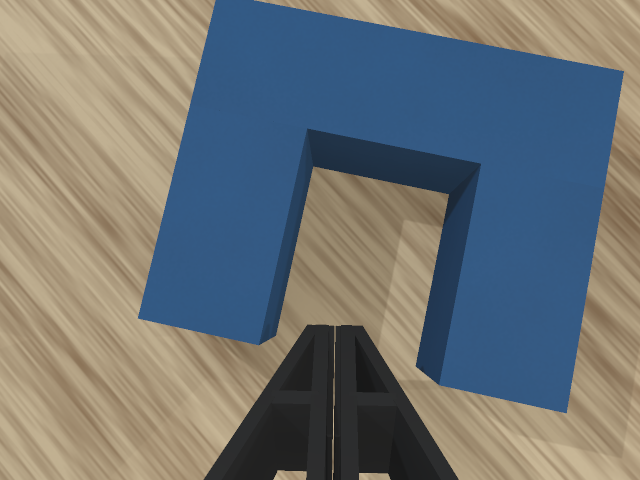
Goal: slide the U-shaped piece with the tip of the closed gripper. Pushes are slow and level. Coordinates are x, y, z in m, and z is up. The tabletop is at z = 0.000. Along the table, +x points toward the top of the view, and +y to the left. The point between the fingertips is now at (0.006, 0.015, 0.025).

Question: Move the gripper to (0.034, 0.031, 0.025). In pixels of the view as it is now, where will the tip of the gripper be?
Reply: (259, 222)

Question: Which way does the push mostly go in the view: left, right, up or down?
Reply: up

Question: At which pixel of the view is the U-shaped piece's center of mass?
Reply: (381, 187)

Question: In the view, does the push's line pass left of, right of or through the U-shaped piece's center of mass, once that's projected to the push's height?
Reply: Left of it

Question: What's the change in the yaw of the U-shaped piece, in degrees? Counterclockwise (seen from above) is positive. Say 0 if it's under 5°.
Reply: -18
